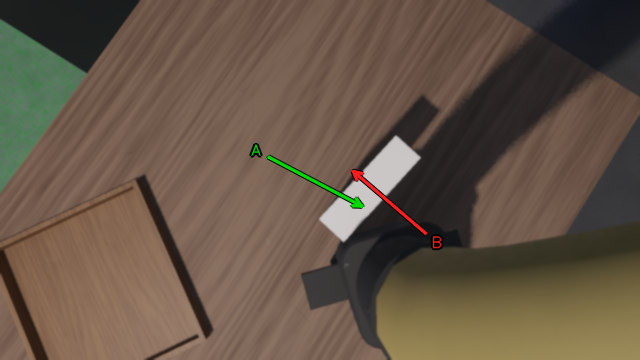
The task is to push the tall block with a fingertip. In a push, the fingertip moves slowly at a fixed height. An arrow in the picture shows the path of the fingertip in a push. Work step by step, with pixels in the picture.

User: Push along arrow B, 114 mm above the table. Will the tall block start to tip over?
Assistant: Center of mass: (360, 194)
Path: (425, 233) to (353, 171)
The push is 114 mm up, and the edge of the base is 9 mm past the center of mass.
Tipping takes table friction over about 0.1, and most tables have more.
Answer: Yes.
